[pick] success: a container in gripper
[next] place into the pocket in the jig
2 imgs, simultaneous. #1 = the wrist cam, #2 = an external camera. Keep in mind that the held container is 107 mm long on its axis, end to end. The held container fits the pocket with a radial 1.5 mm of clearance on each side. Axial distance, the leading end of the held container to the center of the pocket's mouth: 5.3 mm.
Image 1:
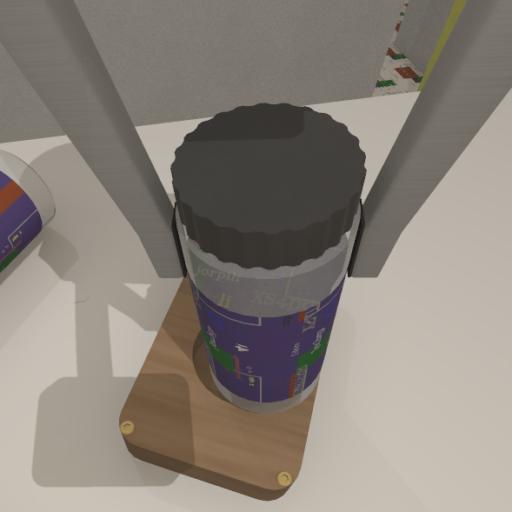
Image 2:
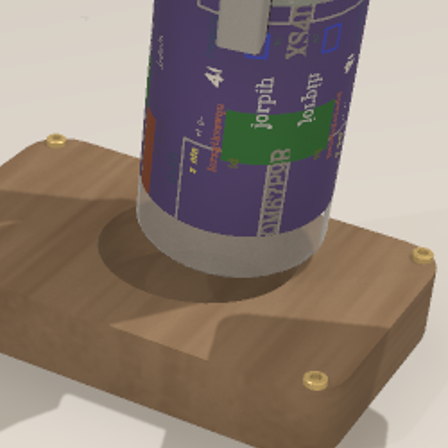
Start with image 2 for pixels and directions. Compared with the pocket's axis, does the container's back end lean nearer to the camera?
yes
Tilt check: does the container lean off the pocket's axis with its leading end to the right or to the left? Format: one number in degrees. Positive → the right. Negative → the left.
-1
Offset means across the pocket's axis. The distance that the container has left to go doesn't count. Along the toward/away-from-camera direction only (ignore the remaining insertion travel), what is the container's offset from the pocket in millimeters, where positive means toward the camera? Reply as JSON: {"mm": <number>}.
{"mm": -6}
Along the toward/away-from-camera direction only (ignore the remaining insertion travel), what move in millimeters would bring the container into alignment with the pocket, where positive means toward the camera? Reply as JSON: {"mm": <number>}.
{"mm": 6}
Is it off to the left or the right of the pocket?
right
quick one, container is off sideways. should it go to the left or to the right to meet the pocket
to the left
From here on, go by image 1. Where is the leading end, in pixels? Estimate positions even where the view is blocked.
(265, 362)
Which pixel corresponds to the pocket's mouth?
(248, 354)
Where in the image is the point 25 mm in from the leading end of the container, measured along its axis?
(265, 333)
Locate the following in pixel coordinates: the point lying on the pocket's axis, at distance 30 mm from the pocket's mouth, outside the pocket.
(256, 317)
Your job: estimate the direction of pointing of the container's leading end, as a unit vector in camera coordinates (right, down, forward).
[0.08, 0.52, 0.85]
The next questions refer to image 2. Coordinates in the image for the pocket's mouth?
(199, 248)
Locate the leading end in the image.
(230, 221)
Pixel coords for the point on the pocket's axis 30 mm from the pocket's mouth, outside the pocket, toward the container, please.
(208, 140)
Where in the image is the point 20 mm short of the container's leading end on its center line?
(239, 155)
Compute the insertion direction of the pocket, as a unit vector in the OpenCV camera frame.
[-0.05, 0.80, 0.60]
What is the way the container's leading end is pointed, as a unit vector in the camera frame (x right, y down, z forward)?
[-0.06, 0.70, 0.71]
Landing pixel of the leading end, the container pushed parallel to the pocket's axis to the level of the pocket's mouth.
(229, 239)
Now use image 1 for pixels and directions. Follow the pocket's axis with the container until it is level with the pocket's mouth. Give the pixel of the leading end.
(263, 368)
